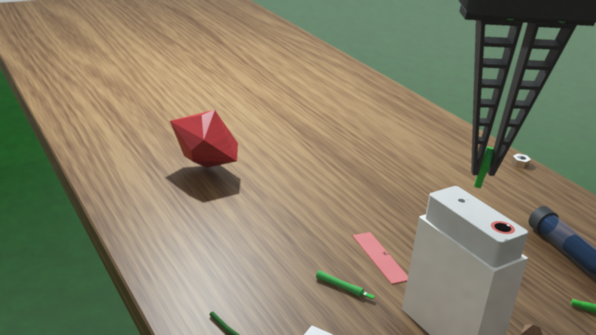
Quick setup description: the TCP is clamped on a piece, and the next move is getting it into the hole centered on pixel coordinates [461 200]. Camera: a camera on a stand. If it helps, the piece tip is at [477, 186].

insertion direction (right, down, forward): [-0.07, 0.88, 0.47]
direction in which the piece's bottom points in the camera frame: [-0.20, 0.92, 0.35]
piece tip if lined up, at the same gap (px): [467, 174]
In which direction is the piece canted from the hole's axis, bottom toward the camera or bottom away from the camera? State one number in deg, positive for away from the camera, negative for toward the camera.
-9
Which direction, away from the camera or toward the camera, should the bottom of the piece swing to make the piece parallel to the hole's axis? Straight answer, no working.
away
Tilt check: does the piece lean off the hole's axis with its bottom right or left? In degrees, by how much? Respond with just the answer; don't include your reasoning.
left, 5°
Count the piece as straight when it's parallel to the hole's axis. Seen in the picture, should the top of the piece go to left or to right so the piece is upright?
left
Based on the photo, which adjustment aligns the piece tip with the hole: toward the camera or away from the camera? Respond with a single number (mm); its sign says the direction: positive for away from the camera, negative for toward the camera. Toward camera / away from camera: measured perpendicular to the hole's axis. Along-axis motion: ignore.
17
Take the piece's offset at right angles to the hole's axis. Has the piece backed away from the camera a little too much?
No
